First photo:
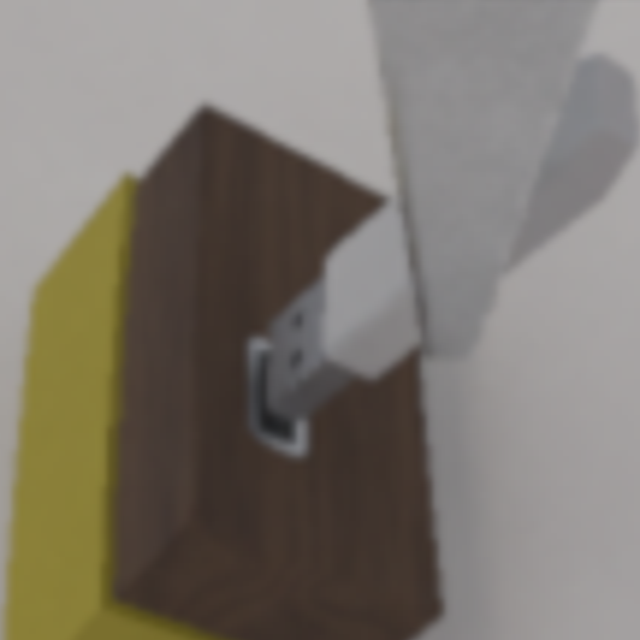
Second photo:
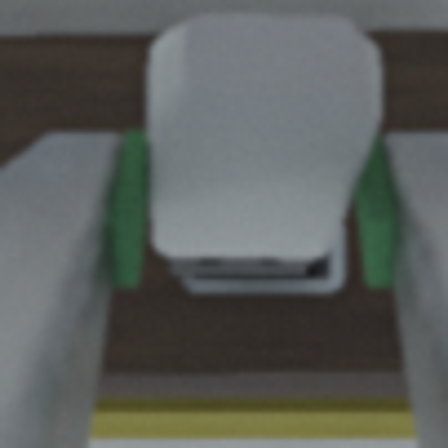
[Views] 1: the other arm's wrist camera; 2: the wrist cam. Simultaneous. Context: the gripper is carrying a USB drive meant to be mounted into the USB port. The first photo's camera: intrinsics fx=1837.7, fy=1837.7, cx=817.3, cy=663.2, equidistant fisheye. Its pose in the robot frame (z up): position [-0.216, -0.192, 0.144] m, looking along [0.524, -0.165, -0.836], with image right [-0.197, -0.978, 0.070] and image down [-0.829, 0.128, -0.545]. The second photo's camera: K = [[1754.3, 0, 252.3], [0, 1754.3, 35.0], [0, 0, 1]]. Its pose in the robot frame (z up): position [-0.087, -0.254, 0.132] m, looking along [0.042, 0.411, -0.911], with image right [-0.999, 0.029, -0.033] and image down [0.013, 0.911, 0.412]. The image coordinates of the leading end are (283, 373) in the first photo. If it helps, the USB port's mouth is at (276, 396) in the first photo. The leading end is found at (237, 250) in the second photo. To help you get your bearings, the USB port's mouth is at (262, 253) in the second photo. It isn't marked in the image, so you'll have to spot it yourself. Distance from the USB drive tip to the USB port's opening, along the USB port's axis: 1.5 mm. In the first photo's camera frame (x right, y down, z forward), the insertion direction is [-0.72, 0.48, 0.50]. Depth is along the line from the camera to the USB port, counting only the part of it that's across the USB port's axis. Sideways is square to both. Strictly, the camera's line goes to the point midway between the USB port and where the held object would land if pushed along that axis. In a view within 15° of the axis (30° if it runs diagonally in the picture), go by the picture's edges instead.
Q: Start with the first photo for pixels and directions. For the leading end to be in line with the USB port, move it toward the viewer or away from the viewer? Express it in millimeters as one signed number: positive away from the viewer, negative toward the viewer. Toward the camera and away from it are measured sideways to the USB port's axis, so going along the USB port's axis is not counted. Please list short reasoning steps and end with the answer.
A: The first photo: leading end at (283, 373), USB port at (276, 396)
The second photo: leading end at (237, 250), USB port at (262, 253)
Let g be the gap along the axis, d the offset away from the first photo's camera, and s the offset downward in the first photo
s ≈ -1.2 mm
In the first photo it looks 2.2 mm out along the axis: 0.79 g + 0.61 d = 2.2
In the second photo it looks -2.1 mm across the axis (right is positive): -0.74 d + 0.68 s = -2.1
Solving: g = 1.4 mm, d = 1.7 mm
Final answer: -1.7
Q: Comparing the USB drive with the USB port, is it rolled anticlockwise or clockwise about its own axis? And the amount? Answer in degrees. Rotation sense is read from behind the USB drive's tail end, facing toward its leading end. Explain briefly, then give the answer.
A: Across its leading end, its midline runs from (266, 366) to (300, 381)
Matched to the USB port, that would run from (266, 366) to (300, 381)
So it's rolled about 0°
Final answer: 0°
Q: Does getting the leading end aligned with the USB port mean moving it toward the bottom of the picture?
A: Yes
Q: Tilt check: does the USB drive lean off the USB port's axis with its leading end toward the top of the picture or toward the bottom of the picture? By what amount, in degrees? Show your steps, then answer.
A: Leading end at (283, 373)
50 mm back along its center line: (601, 112)
If it were straight, that would be at (587, 75)
The difference has a component of 36.4 px toward the bottom of the picture
At about 10.49 px/mm, that's 36.4 / 10.49 = 3.5 mm
Its tail end leans asin(3.5 / 50) = 4° that way, so its leading end points toward the top of the picture
Final answer: 4° up
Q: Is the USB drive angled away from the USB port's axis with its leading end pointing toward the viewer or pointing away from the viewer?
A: Away
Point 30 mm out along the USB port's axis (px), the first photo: (446, 226)
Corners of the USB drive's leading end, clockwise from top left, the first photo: (269, 323), (301, 339), (298, 425), (264, 410)
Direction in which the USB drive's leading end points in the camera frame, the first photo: [-0.75, 0.40, 0.52]
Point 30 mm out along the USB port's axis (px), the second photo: (246, 169)
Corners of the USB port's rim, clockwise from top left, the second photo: (194, 227), (330, 226), (331, 279), (193, 280)
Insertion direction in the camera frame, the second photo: [0.04, 0.32, 0.94]
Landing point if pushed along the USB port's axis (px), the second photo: (238, 254)
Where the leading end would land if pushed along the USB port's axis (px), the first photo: (275, 381)
